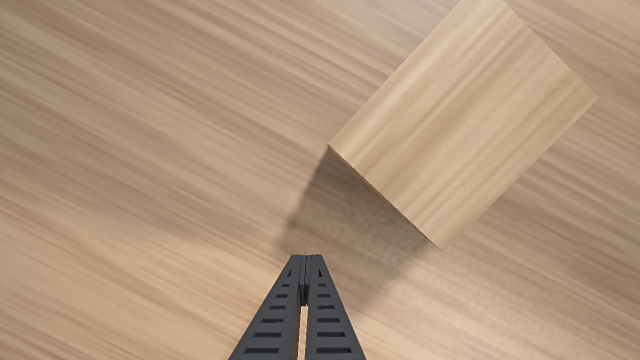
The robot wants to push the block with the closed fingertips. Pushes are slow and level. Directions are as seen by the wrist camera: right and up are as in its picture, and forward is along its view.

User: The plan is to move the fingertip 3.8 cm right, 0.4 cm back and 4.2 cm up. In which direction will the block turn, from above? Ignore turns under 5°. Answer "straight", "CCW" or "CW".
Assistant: straight
